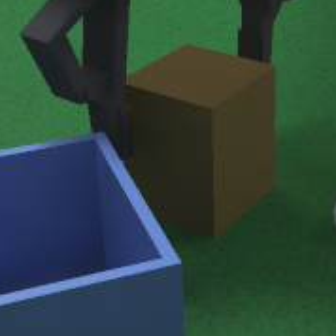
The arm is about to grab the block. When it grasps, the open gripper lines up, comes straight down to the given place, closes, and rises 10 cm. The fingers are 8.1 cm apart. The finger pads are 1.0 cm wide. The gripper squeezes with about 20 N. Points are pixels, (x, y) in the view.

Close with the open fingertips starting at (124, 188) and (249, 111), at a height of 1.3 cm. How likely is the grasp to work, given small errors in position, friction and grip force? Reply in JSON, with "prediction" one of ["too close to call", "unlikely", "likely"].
{"prediction": "likely"}
